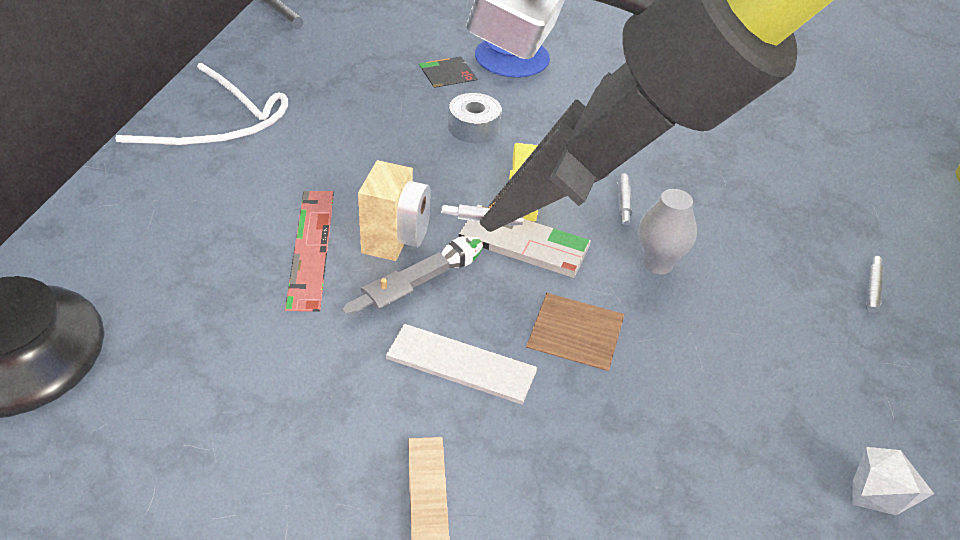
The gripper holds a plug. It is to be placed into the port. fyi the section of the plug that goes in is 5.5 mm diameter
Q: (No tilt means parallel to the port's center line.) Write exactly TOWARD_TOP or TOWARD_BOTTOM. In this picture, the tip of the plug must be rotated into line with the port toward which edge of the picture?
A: TOWARD_TOP
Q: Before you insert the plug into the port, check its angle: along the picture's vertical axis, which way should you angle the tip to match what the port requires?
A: Up
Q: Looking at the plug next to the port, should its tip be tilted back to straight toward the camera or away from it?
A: Its tip should be tilted back away from the camera.
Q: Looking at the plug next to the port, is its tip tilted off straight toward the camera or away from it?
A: Its tip is tilted off toward the camera.
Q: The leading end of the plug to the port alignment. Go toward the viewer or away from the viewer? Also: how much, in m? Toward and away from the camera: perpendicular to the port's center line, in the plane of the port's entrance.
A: Can't tell exactly from this view: probably between 0.0060 m toward and 0.0060 m away. I'd look again from closer, or from another side.
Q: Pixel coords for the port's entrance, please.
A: (423, 205)
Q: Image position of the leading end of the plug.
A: (441, 209)
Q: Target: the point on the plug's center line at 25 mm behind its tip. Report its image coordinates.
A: (480, 214)
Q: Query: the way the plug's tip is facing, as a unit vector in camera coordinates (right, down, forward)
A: [-0.99, -0.14, 0.04]
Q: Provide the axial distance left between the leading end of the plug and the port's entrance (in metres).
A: 0.0118
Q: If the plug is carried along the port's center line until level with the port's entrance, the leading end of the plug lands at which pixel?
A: (423, 205)
